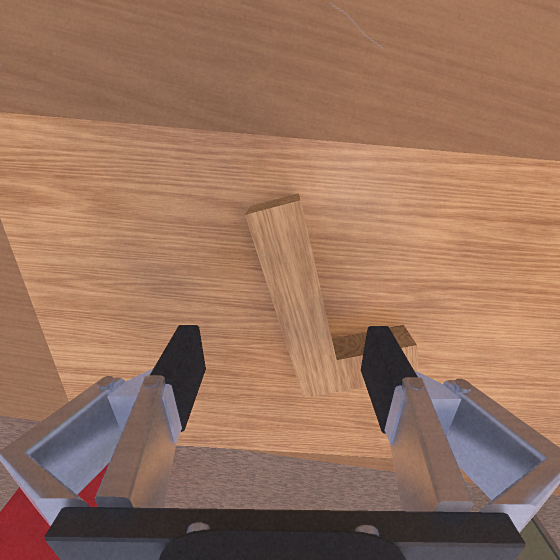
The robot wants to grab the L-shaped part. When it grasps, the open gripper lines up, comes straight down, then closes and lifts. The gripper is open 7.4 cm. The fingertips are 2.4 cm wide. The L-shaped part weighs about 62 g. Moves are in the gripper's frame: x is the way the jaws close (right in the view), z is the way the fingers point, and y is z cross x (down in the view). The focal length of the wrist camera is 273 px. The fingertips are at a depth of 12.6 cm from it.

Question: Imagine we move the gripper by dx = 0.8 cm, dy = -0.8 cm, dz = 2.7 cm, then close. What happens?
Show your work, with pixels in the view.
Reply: Open fingertips: (230, 303) and (368, 304)
Their height above the table: 2.7 cm
Way in: clear.
Between the pads: nothing. They close 0.6 cm short of it.
Answer: The fingers miss it, and close on air.
